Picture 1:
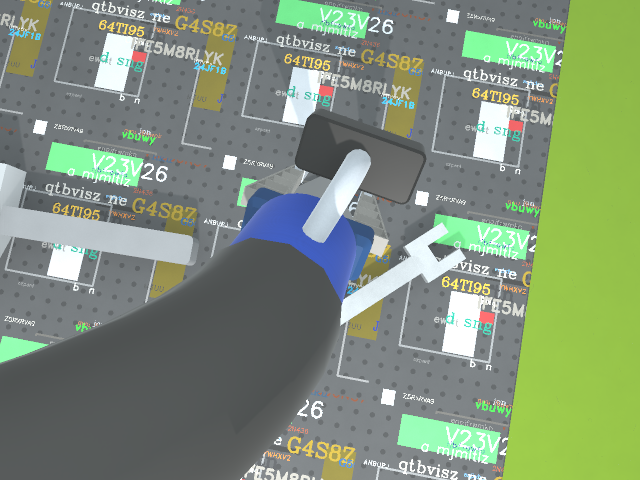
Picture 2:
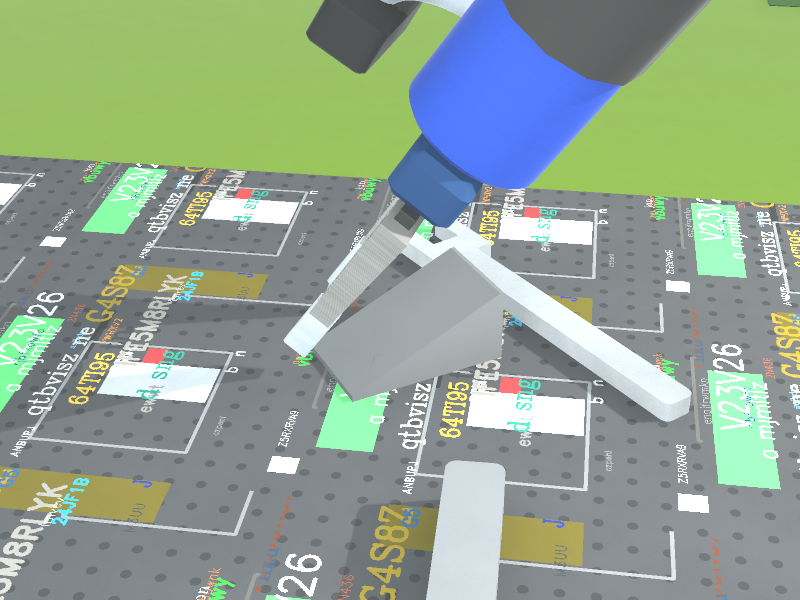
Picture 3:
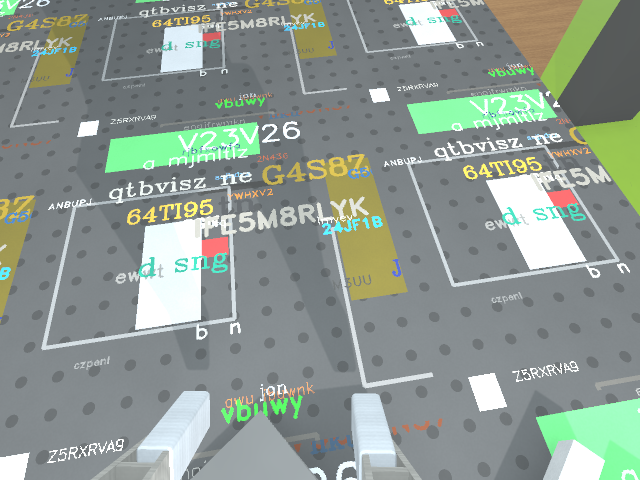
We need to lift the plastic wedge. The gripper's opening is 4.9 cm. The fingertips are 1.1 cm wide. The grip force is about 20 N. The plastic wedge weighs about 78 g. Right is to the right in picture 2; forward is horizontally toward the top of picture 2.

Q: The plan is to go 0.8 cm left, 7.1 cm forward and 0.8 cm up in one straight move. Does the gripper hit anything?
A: No
